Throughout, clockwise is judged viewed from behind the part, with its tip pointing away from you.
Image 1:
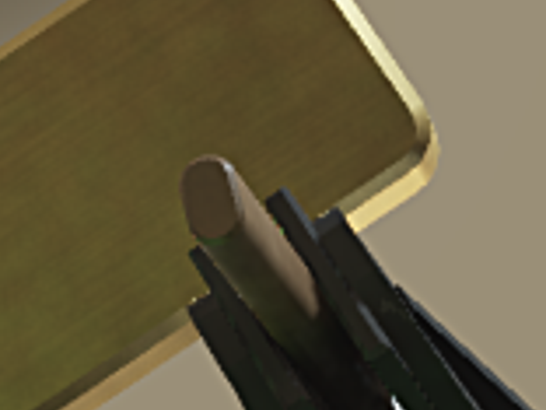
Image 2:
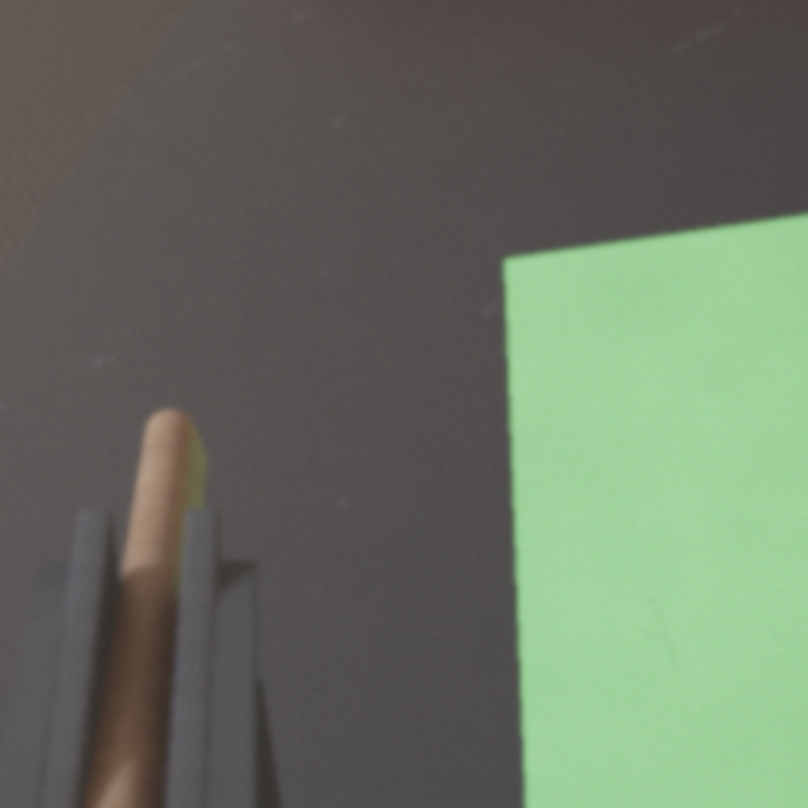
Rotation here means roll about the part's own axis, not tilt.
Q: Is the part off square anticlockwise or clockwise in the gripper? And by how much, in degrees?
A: 17 deg anticlockwise
